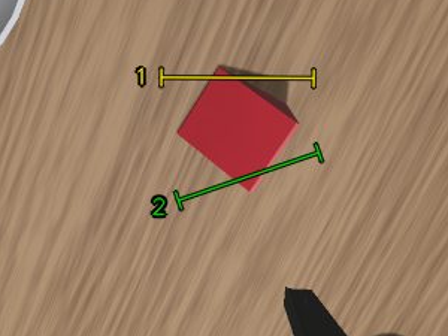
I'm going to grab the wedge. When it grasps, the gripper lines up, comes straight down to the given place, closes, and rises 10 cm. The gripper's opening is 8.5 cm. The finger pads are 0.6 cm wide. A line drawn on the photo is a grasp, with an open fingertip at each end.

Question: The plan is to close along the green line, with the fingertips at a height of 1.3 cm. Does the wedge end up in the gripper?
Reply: No
